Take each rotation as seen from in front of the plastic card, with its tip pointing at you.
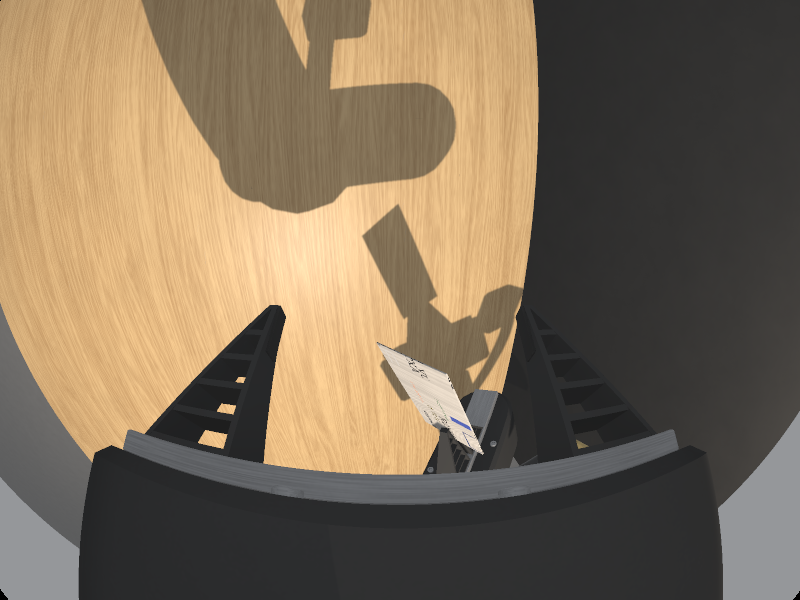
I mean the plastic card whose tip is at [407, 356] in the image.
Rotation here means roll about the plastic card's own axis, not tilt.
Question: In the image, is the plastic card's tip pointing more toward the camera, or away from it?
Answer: Toward
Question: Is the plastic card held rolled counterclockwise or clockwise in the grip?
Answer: Clockwise
